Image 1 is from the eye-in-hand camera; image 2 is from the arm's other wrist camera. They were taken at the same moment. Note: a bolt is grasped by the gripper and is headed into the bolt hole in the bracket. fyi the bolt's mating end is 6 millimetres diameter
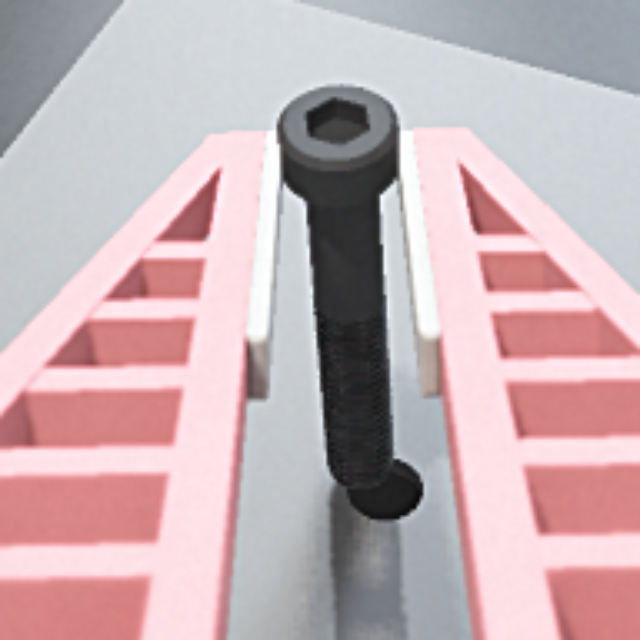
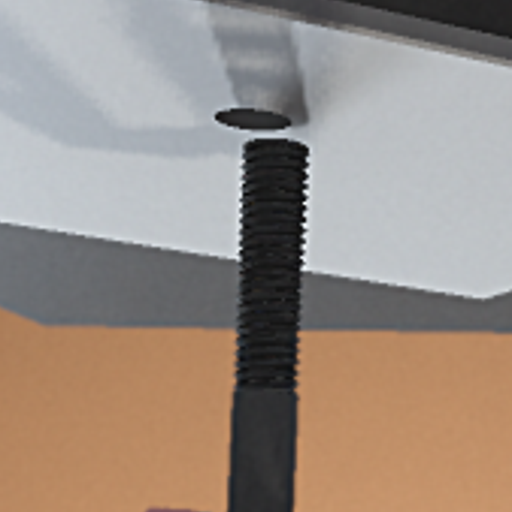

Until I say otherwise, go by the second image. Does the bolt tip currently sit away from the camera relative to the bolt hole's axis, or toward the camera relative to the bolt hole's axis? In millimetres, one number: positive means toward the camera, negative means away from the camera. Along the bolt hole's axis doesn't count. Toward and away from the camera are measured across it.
-1
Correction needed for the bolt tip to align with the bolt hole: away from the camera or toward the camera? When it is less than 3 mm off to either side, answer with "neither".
neither
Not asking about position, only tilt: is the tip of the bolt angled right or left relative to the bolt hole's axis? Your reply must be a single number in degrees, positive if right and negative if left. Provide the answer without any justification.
-2
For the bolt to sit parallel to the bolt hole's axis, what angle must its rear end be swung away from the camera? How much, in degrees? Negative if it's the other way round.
0
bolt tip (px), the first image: [360, 463]
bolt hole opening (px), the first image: [385, 488]
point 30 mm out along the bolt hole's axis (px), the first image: [381, 252]
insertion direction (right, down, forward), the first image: [0.03, 0.78, 0.63]
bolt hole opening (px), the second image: [253, 120]
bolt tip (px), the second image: [276, 146]
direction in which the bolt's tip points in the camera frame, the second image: [0.04, -1.00, 0.05]
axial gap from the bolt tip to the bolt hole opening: 2 mm
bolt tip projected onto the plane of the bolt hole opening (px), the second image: [277, 126]
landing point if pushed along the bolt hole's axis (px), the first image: [361, 476]
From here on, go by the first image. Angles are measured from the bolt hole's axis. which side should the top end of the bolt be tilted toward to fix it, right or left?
right
